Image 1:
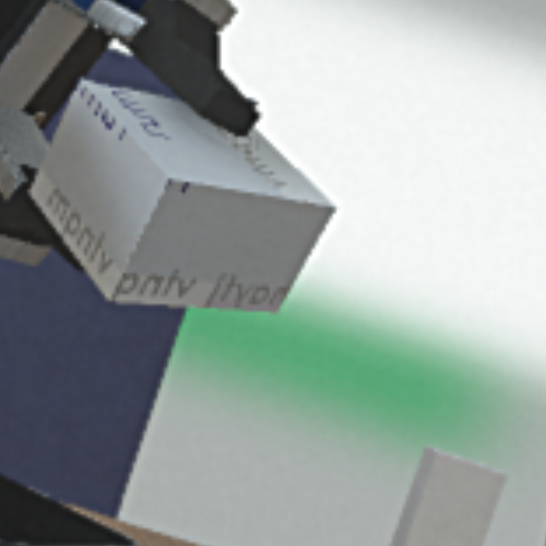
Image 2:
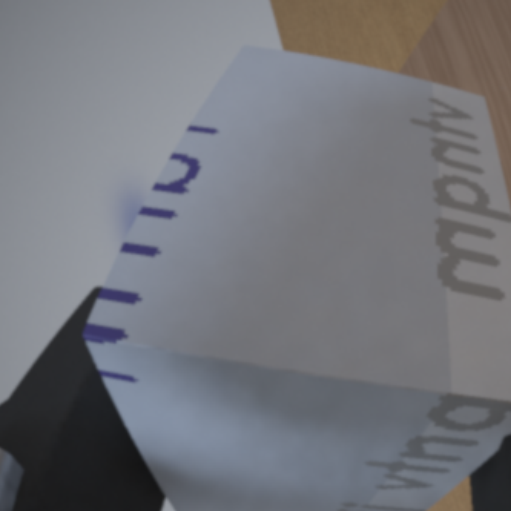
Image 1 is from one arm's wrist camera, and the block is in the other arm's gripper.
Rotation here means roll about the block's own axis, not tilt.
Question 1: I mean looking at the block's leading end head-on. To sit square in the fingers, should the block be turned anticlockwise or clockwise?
clockwise
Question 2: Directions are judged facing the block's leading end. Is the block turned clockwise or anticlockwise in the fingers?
anticlockwise
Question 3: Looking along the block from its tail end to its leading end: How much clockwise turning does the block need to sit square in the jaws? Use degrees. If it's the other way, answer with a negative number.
-16.1
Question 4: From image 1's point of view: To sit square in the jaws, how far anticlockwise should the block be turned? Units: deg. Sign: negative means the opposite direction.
-16.1
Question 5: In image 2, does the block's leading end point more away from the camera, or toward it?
away
